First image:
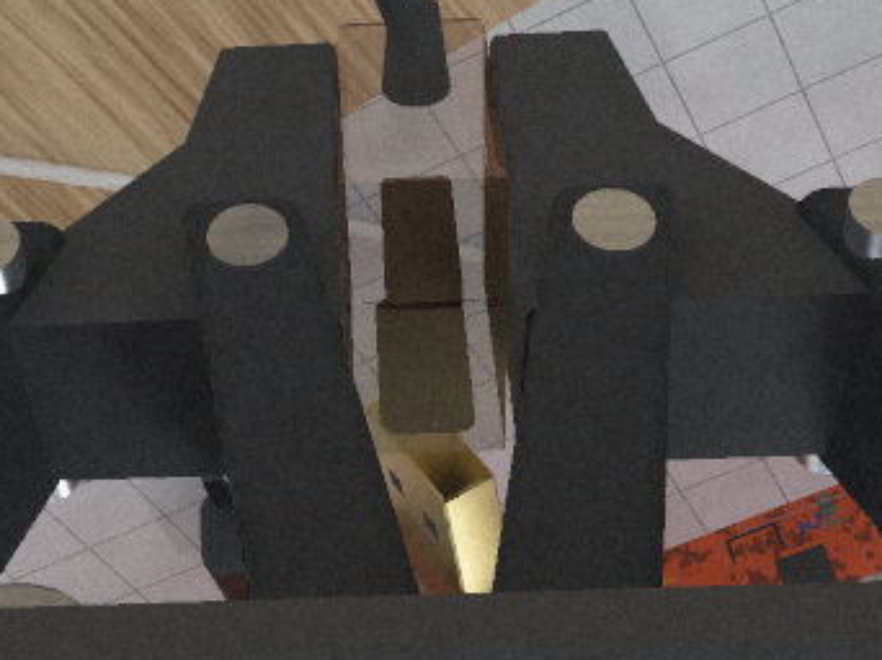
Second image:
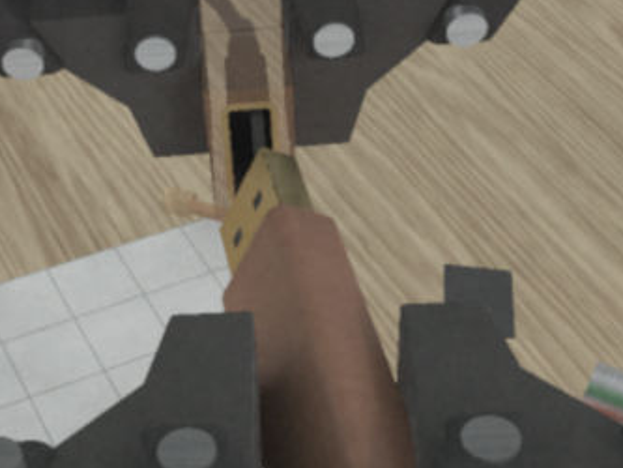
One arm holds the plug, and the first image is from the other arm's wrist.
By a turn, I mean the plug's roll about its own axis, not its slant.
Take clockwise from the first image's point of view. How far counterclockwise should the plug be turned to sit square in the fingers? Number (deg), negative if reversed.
-28
